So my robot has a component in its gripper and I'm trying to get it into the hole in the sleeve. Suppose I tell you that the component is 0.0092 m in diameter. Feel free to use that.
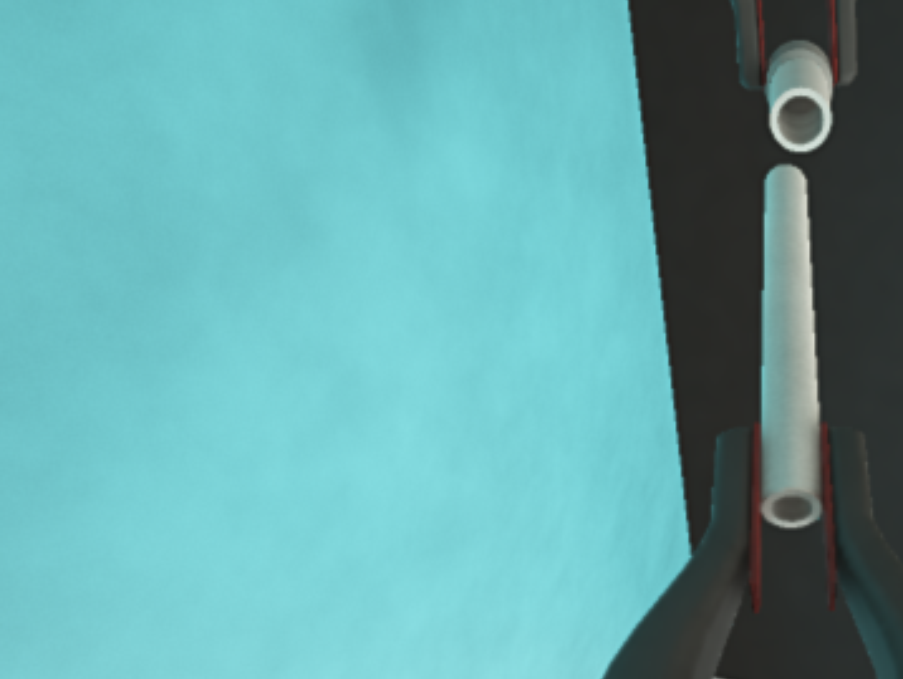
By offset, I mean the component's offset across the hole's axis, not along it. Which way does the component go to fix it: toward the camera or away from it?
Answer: Toward the camera, 1.6 mm.
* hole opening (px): [800, 120]
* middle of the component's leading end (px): [785, 185]
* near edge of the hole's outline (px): [800, 95]
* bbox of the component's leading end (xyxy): [765, 164, 805, 204]
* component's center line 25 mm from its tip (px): [786, 245]
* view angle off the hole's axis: 23 deg
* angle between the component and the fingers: 0 deg
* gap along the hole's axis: 29.1 mm
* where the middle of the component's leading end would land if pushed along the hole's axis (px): [784, 127]
